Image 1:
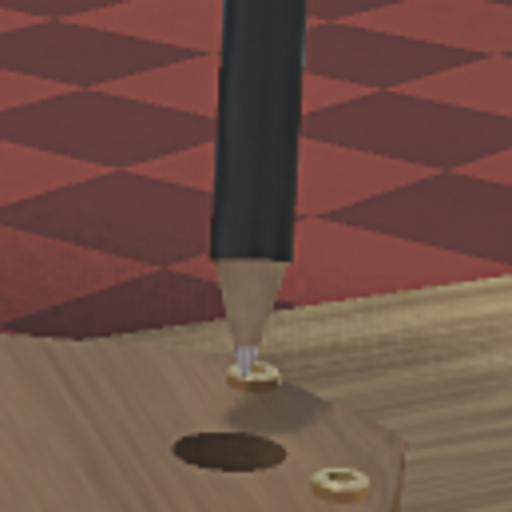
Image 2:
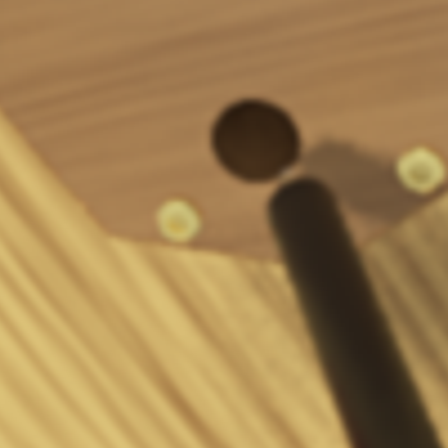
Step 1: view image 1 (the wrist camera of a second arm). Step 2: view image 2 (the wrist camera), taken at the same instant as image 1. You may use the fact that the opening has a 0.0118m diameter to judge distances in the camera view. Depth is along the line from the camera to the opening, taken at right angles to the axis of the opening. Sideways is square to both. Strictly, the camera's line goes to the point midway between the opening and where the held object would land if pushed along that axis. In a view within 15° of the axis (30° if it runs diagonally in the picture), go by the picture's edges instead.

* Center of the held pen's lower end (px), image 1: (244,376)
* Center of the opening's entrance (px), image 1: (229,451)
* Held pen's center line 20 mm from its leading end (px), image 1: (255,178)
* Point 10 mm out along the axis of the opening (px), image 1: (235,357)
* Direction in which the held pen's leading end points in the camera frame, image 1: [-0.04, 0.99, 0.12]
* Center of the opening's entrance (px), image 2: (255,141)
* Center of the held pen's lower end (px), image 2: (286,172)
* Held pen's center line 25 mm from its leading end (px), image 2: (320,258)
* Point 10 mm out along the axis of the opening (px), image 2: (238,174)
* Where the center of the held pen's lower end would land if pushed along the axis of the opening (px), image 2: (296,151)
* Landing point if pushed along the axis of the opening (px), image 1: (240,434)
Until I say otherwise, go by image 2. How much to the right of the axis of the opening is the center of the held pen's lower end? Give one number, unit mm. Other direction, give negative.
+5.2
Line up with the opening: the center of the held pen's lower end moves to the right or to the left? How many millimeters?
5.2 mm left
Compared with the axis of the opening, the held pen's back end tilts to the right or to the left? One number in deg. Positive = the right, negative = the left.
+18
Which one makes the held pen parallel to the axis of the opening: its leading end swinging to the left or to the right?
Right
